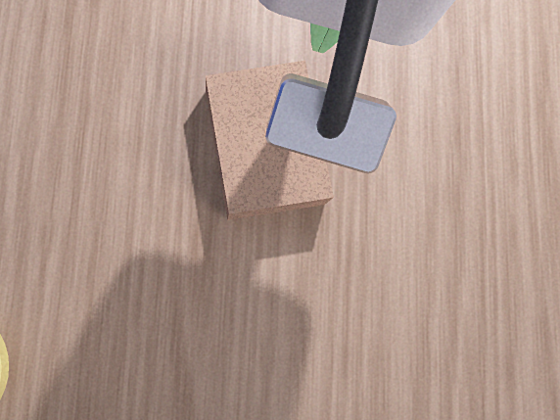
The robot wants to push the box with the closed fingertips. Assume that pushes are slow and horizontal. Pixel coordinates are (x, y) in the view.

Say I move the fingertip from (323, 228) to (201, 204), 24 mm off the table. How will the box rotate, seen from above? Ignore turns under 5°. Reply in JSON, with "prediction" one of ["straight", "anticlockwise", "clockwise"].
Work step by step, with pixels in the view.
In the view, it goes mostly left.
The center of mass is at (265, 141).
The push's line passes below the center of mass.
Pushing left, below the center of mass, turns it clockwise.
Answer: {"prediction": "clockwise"}
